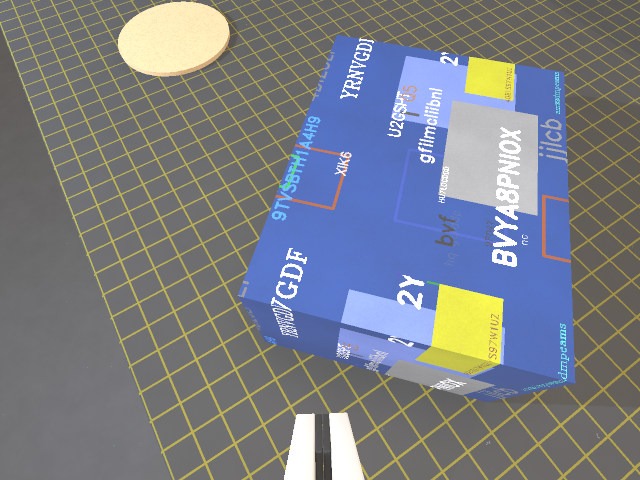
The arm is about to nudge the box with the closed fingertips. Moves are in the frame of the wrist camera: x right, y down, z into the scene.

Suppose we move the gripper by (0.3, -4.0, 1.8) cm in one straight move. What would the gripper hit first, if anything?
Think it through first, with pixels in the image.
Path of the gripper's tip: (322, 426) to (329, 308)
Height above the table: 7.9 cm to 8.1 cm
After 3.2 cm, a finger hits the box at (349, 325).
Answer: The box

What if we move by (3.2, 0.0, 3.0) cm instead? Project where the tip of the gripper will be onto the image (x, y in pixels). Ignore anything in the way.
(395, 393)

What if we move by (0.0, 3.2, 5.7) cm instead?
(321, 435)

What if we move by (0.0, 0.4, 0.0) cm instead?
(322, 438)

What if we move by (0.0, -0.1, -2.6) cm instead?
(322, 465)

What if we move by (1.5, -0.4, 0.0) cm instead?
(363, 414)

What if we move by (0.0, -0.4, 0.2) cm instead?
(322, 411)
